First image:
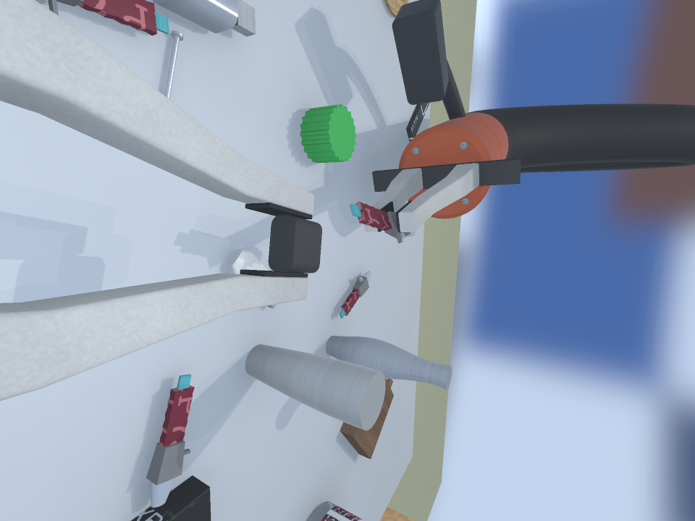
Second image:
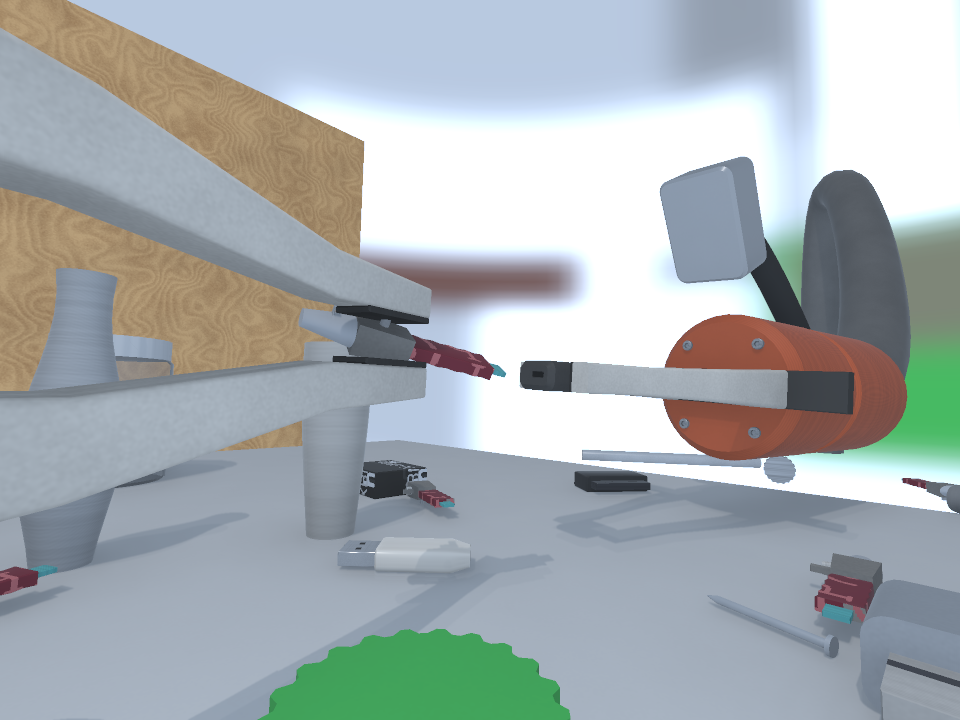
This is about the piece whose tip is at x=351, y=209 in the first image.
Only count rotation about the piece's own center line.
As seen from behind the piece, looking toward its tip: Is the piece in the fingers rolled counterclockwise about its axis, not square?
no
